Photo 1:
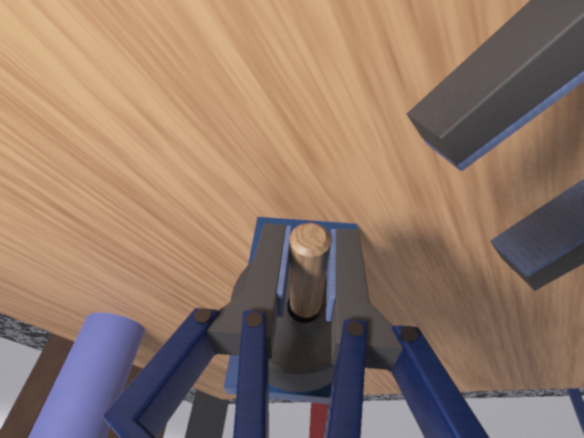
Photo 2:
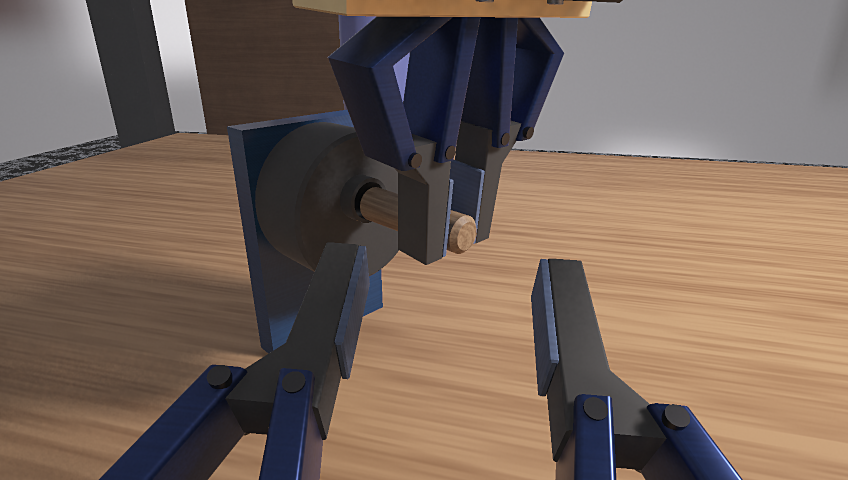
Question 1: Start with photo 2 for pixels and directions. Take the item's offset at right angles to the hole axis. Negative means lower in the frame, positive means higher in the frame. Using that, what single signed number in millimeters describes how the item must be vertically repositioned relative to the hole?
+1 mm

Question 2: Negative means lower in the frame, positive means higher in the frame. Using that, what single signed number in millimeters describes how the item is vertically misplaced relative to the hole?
-1 mm

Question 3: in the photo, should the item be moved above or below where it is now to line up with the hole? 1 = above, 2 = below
1
